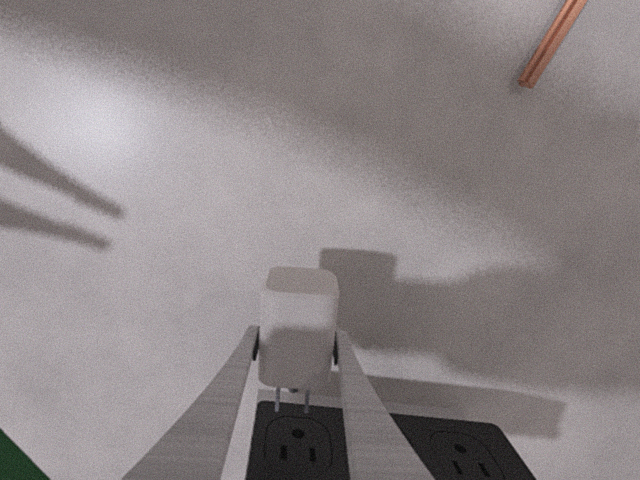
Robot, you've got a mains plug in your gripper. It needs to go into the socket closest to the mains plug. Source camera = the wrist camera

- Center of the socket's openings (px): (298, 443)
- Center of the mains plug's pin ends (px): (292, 399)
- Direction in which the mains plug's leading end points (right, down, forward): [-0.08, 0.96, 0.26]
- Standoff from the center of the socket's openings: 17 mm
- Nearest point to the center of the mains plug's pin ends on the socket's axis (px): (304, 411)
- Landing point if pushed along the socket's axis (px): (287, 430)
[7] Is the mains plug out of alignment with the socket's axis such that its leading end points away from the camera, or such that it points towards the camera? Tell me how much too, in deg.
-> Away, 1.8°
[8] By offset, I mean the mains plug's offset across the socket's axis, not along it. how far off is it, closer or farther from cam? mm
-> farther, 6 mm
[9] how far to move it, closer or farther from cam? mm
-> closer, 6 mm
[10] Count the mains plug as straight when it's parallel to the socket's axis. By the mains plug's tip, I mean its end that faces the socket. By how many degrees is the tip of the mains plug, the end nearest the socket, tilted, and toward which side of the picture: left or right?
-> 4.8° to the right
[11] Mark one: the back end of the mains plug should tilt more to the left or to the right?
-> right
